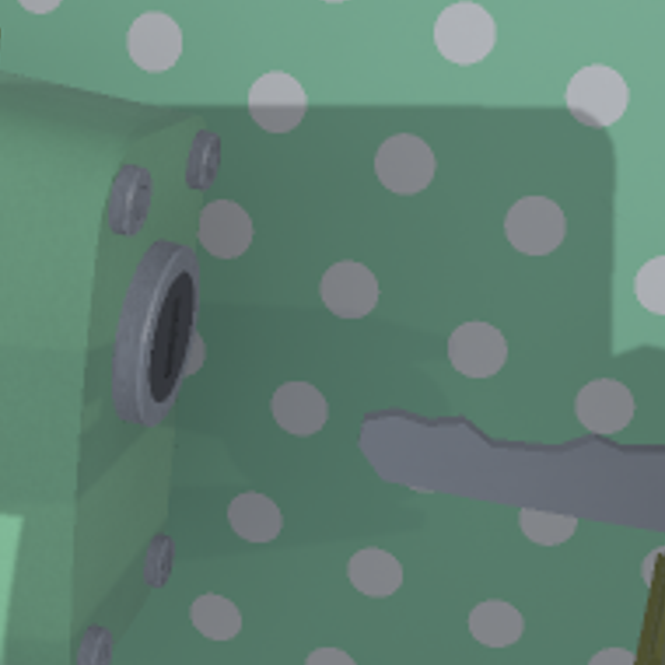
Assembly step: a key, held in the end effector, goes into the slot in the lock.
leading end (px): (361,429)
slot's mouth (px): (172,337)
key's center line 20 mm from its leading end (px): (558,469)
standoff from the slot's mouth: 24.3 mm
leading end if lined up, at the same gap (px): (383,386)
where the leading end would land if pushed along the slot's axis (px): (129,373)
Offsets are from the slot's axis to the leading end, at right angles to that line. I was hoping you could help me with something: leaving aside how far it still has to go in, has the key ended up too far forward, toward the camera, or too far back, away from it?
forward
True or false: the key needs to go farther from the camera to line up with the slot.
True
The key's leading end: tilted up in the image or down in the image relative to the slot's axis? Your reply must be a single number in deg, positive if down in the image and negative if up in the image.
0
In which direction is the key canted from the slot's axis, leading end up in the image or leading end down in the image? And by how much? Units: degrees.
0°
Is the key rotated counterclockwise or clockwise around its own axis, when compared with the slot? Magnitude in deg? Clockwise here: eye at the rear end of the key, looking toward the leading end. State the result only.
0°
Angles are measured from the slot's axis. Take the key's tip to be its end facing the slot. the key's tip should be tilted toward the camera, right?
no
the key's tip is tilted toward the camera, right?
yes
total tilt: 8°
